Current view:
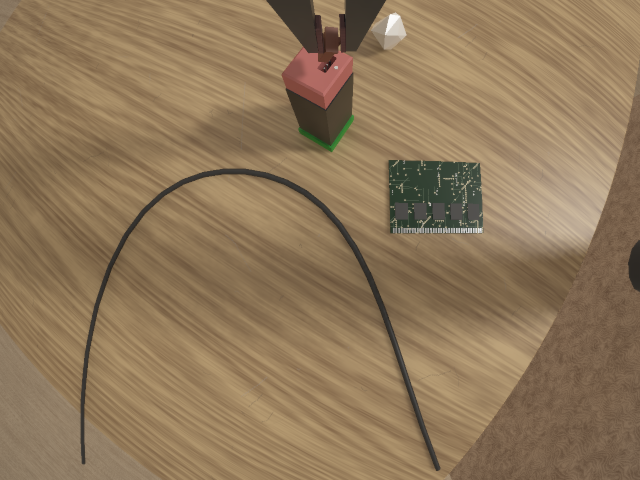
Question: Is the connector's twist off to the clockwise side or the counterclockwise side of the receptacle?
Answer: counterclockwise
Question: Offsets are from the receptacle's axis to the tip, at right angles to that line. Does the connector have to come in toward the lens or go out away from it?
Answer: out
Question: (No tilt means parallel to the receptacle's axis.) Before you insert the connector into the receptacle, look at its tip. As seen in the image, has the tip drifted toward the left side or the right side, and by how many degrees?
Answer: The left side, 15 degrees
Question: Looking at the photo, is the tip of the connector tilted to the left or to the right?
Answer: To the left.
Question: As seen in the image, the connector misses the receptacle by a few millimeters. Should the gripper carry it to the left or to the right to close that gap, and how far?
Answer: To the right, 1.3 mm
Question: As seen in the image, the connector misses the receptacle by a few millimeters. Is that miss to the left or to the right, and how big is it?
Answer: To the left, 1.3 mm
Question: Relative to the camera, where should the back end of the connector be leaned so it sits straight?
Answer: Away from the camera
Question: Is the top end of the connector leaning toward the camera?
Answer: Yes
